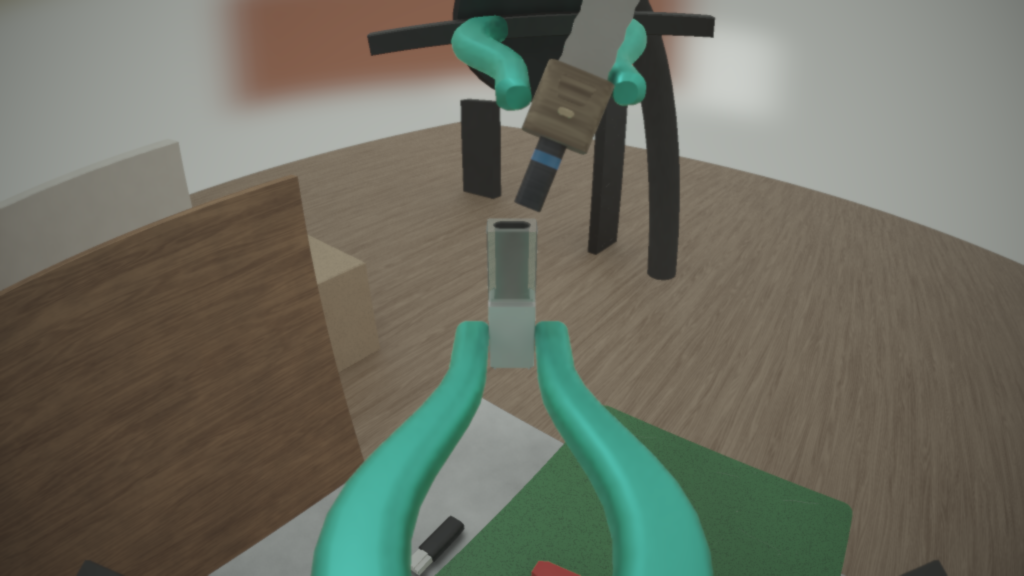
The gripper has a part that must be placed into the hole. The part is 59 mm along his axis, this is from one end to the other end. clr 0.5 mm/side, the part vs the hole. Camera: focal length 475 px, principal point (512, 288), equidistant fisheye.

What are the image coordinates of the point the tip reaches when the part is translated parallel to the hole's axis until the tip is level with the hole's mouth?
(526, 213)
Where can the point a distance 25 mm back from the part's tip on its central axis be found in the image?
(568, 106)
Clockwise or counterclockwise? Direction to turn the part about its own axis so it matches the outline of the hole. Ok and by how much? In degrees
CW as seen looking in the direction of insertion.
6° counterclockwise
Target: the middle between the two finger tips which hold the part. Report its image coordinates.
(572, 94)
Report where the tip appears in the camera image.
(526, 207)
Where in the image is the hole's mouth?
(512, 224)
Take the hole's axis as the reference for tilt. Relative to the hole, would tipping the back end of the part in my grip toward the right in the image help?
No
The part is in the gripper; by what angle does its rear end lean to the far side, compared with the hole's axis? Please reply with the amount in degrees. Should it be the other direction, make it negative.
16
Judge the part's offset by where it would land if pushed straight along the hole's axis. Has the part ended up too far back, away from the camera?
Yes
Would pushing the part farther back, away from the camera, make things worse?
Yes
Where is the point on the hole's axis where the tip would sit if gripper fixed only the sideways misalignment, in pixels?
(512, 218)
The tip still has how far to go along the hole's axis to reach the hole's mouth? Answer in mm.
1.6 mm
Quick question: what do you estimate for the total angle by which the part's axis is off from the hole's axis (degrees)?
26
